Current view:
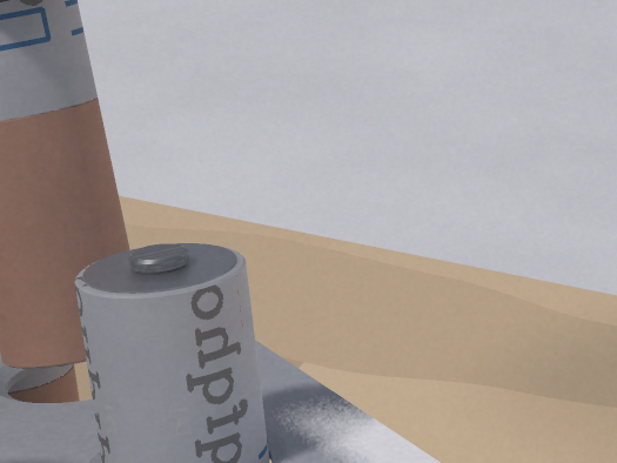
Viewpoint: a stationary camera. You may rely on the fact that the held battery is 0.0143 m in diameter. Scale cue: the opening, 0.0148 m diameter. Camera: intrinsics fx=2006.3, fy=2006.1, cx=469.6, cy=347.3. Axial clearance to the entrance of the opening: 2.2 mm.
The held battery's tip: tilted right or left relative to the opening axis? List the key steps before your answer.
Tip at (75, 349)
30 mm back along its center line: (9, 46)
If it were straight, that would be at (29, 47)
The difference has a component of 20.6 px left
At about 10.86 px/mm, that's 20.6 / 10.86 = 1.9 mm
Its back end leans asin(1.9 / 30) = 4° that way, so its tip points right
=> right
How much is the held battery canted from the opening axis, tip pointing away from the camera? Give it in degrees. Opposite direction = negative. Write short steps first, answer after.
If it were straight, the held battery would be seen about 71° from end-on
It's seen about 78° from end-on
Its back end leans 78 - 71 = 7° away from the camera, so its tip points toward the camera
=> -7
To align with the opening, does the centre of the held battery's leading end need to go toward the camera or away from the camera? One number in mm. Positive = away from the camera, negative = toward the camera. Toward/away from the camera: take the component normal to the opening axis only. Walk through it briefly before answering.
Tip at (75, 349), opening at (80, 370)
Gap along the axis ≈ 2.2 mm
Pushed straight in, it lands at (79, 369)
Its miss has a component of 0.4 px away from the camera
Scale that way ≈ 3.35 px/mm
Offset = 0.4 / 3.35 = 0.1 mm
=> -0.1
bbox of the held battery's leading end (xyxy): [3, 328, 147, 371]
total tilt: 8 degrees
